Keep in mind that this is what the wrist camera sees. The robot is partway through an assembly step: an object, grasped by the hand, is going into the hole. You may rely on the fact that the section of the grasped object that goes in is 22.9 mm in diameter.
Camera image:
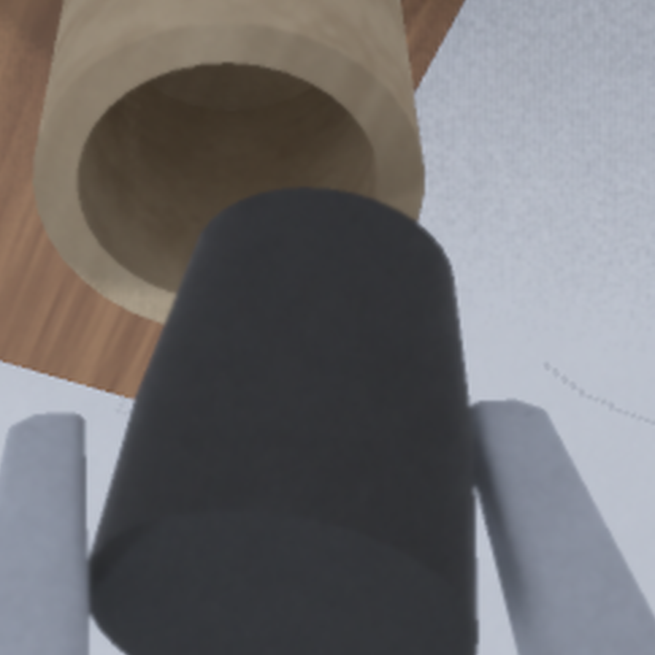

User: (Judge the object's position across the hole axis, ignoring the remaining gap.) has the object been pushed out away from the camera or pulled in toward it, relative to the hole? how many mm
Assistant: pushed out away from the camera, 1 mm
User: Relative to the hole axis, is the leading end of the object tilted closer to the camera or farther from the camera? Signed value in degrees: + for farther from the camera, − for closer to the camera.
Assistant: -9
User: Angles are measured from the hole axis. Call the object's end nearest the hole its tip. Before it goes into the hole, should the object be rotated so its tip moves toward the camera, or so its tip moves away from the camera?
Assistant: It should be rotated so its tip moves away from the camera.
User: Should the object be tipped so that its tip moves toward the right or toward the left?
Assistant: Its tip should move toward the left.
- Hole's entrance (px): (227, 188)
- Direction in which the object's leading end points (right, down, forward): [0.18, -0.68, 0.71]
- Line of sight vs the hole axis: 38°
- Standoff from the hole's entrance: 10 mm
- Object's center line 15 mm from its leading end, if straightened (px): (330, 428)
